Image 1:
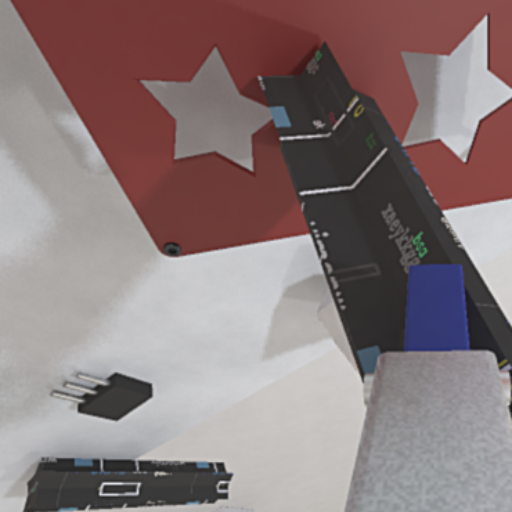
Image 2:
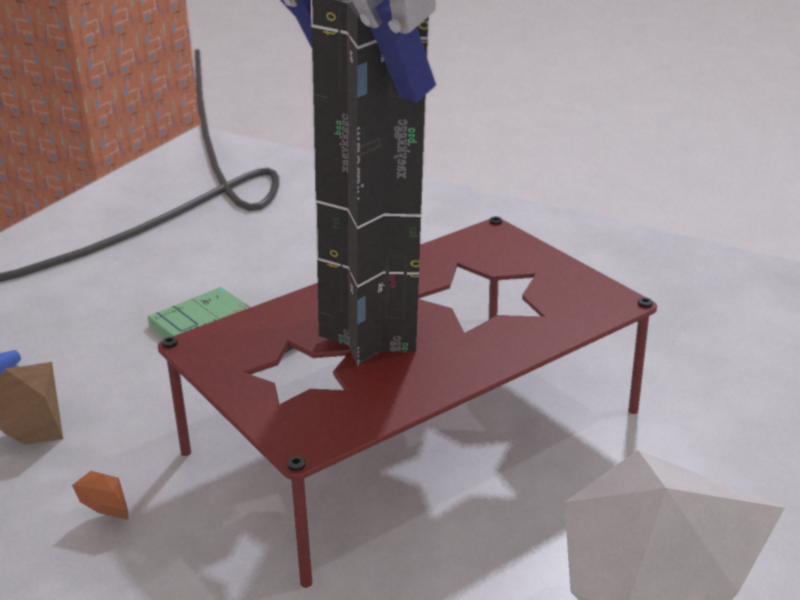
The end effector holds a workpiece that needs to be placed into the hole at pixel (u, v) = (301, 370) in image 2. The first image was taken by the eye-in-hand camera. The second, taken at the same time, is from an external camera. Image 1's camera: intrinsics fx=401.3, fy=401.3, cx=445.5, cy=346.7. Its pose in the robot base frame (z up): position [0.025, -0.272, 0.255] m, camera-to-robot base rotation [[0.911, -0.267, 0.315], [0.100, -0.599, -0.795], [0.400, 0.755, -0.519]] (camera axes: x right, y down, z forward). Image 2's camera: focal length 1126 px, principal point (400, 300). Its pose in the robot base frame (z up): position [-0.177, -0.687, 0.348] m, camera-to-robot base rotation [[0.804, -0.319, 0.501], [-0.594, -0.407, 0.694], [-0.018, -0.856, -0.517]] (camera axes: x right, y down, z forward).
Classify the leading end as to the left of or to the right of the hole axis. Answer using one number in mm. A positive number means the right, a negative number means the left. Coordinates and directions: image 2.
30
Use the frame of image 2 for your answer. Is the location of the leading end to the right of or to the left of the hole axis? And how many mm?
30 mm right
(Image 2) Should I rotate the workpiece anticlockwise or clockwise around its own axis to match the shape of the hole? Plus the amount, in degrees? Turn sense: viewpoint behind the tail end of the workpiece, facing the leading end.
4.2 deg clockwise
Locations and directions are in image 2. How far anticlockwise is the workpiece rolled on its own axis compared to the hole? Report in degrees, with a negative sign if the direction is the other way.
4.2
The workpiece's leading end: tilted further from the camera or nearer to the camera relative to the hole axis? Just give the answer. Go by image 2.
Further
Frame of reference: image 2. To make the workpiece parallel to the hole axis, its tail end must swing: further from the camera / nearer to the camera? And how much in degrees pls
3.4 deg further
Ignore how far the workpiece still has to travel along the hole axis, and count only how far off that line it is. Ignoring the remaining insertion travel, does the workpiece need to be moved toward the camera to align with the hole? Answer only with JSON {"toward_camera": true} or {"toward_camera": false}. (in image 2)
{"toward_camera": true}
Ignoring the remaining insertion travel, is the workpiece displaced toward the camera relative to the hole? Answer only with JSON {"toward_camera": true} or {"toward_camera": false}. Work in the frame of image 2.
{"toward_camera": false}
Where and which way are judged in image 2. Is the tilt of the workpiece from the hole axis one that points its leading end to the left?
Yes
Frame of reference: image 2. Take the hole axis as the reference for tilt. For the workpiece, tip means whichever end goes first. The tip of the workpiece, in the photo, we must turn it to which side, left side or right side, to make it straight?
right
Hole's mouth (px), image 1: (215, 120)
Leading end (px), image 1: (317, 107)
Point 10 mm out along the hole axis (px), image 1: (218, 133)
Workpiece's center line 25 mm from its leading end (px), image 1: (334, 142)
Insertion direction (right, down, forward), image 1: [-0.40, -0.76, 0.52]
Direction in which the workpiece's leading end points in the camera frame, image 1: [-0.39, -0.80, 0.46]
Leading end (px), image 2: (371, 334)
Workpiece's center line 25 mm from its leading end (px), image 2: (371, 286)
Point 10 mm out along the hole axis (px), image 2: (300, 350)
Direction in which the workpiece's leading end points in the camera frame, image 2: [-0.02, 0.83, 0.56]
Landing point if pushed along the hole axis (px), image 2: (371, 337)
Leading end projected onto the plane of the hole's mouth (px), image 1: (317, 105)
